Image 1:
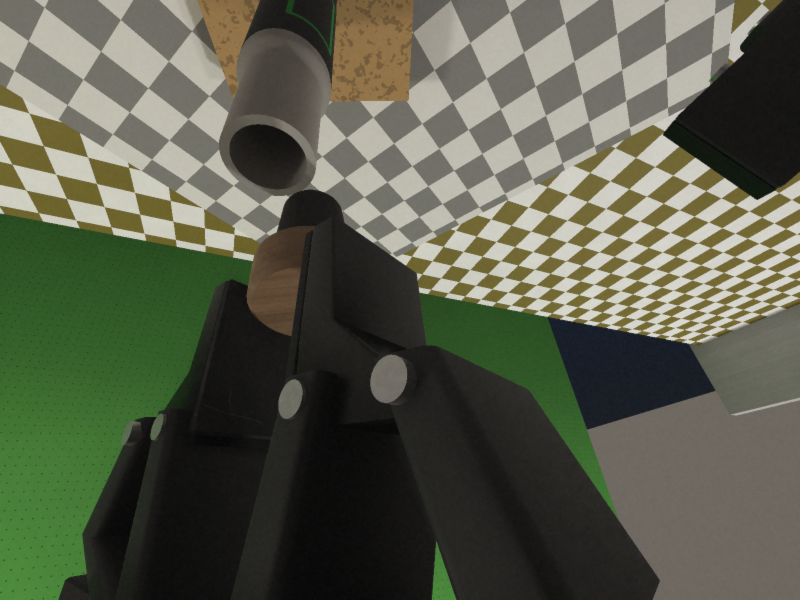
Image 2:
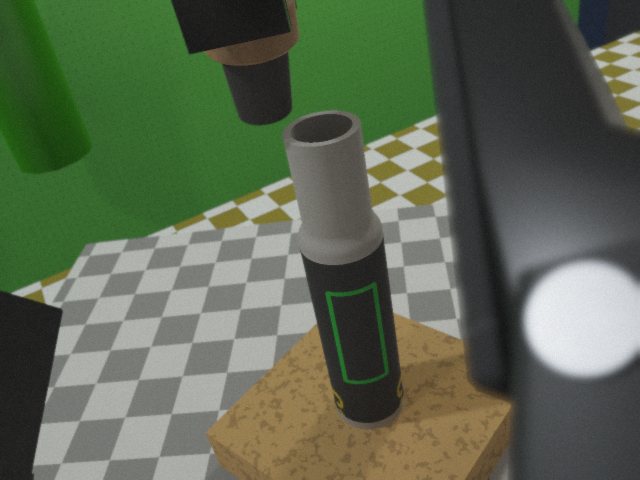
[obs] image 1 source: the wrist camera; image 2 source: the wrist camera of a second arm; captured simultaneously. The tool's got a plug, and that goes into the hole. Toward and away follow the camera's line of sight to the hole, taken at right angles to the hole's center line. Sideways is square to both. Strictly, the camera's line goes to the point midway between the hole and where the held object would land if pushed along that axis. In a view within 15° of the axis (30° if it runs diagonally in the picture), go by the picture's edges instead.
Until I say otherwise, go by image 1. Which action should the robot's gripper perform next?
Tilt the plug's tail end 8° away from the viewer, pivoting on its leading end. Shift the plug 12.3 mm to the left and 7.8 mm toward the viewer. Then slide it straight in.
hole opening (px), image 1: (269, 159)
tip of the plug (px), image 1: (313, 215)
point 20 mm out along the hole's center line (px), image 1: (257, 217)
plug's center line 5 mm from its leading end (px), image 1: (313, 227)
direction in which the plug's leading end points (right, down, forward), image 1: [-0.15, -0.76, 0.64]
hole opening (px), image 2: (321, 127)
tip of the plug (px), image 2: (265, 110)
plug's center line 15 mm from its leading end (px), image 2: (255, 60)
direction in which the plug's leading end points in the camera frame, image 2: [0.11, 0.72, 0.68]
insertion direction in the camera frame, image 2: [0.16, 0.80, 0.57]
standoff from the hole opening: 7.8 mm
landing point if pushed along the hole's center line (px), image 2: (271, 135)
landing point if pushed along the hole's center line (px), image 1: (315, 195)
